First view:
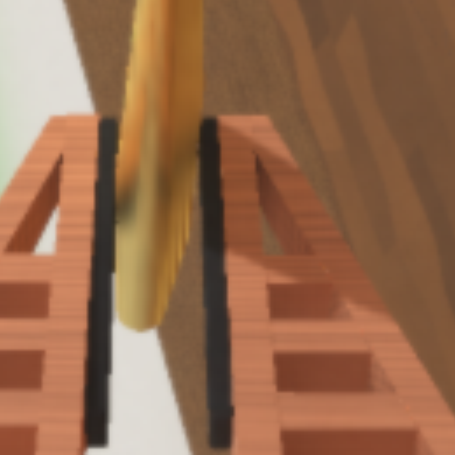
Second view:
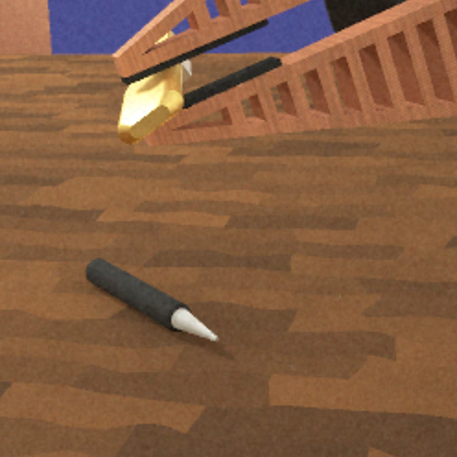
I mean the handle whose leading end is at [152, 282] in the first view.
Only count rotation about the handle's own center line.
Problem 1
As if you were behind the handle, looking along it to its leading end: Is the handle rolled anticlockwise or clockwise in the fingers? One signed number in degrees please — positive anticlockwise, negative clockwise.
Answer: -17
